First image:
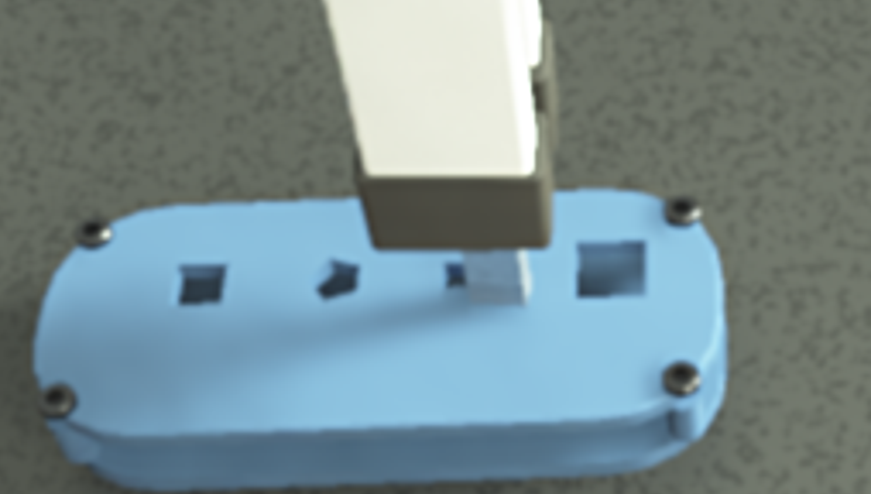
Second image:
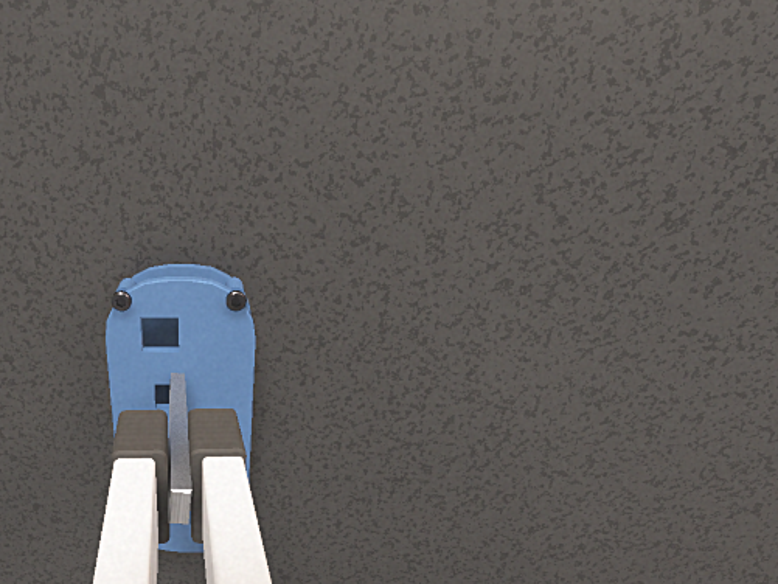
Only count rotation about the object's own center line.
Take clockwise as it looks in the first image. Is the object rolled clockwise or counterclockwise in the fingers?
clockwise
